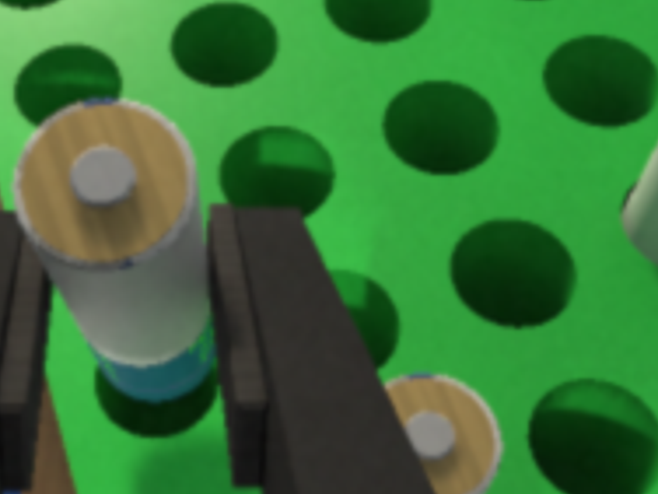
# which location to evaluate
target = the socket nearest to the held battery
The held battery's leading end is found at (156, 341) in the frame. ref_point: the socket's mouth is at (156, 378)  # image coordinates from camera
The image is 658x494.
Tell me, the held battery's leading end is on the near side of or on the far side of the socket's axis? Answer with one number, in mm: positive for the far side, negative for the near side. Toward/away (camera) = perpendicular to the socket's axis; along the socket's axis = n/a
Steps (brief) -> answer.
Tip at (156, 341), socket at (156, 378)
Gap along the axis ≈ 9.0 mm
Pushed straight in, it lands at (162, 370)
Its miss has a component of 6.1 px to the far side
Scale that way ≈ 7.49 px/mm
Offset = 6.1 / 7.49 = 0.8 mm
Final answer: 0.8

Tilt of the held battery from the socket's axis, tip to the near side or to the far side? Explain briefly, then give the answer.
Tip at (156, 341)
50 mm back along its center line: (104, 181)
If it were straight, that would be at (102, 83)
The difference has a component of 90.5 px to the near side
At about 10.54 px/mm, that's 90.5 / 10.54 = 8.6 mm
Its top leans asin(8.6 / 50) = 10° that way, so its tip points to the far side
Final answer: far side
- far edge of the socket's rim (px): (144, 322)
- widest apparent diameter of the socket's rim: 127 px
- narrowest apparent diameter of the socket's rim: 117 px
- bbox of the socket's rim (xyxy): [94, 320, 220, 438]
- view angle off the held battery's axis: 15°
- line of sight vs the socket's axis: 23°
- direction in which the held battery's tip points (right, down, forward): [0.07, 0.32, 0.95]
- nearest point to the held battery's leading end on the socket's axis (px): (150, 348)
